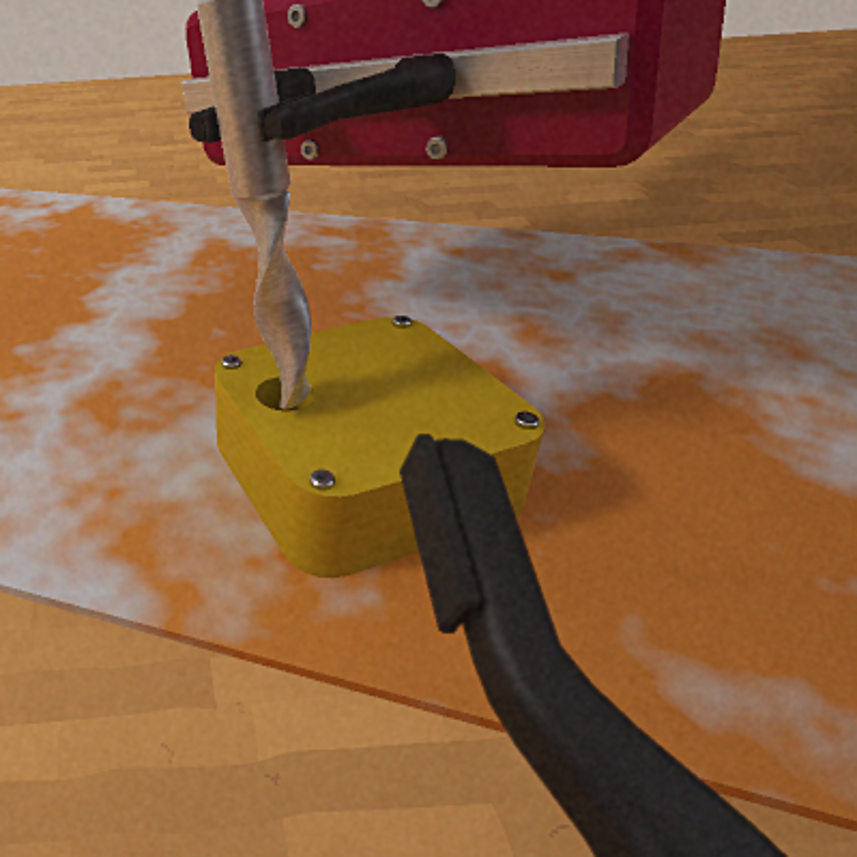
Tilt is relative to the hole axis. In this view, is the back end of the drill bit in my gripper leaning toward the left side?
Yes

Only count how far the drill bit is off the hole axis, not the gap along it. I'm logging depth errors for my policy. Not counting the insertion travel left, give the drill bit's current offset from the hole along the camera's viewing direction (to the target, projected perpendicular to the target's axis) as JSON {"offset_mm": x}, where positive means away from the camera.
{"offset_mm": -4}

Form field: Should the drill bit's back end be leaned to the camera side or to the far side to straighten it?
The back end should be leaned 7.6° to the camera side.

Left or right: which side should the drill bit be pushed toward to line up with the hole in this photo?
left

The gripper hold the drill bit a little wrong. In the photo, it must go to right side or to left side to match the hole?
Left side

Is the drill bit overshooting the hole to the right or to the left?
right
